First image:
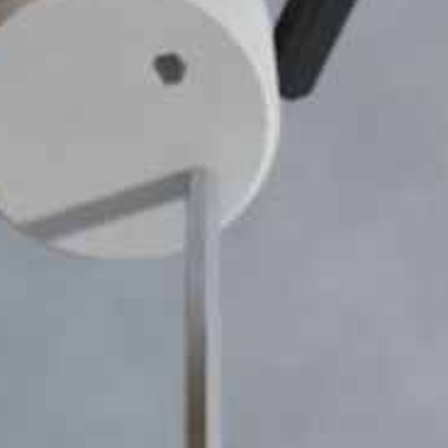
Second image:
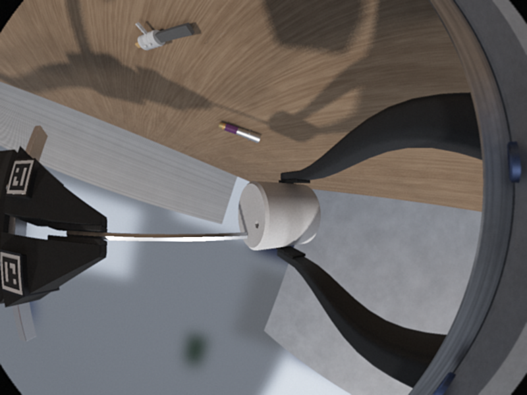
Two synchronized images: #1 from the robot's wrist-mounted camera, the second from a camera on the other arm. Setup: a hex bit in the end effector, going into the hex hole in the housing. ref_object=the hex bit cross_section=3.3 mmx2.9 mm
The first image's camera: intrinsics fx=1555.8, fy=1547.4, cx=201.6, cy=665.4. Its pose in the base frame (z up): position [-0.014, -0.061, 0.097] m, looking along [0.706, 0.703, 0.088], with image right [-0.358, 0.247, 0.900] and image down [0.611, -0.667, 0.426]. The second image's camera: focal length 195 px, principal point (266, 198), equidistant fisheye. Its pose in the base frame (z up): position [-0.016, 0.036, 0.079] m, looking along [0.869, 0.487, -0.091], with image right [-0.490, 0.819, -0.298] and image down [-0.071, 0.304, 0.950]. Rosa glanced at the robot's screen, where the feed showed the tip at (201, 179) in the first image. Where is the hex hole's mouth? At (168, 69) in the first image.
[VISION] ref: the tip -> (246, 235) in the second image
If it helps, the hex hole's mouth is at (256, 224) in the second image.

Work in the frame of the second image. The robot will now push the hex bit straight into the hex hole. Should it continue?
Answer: Not yet. Swing the hex bit's rear end 3° to the near side, pivoting on its tip. Turn it 7° clockwise, as seen from its rear end. Shift the hex bit 4.4 mm toward the top of the picture and 10.9 mm to the near side. Then guide it straight in.
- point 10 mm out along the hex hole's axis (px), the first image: (169, 127)
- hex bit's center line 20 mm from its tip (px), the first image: (201, 312)
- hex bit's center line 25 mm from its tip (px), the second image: (192, 237)
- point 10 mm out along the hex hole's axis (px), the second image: (234, 225)
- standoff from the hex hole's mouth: 0.2 mm
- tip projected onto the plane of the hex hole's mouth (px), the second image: (247, 235)
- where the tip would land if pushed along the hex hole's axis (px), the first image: (201, 178)
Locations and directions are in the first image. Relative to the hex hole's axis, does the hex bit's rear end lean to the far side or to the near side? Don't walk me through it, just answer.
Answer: far side
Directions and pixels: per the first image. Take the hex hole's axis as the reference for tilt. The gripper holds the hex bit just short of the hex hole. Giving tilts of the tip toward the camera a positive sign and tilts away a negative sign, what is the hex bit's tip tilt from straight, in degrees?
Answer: +2°
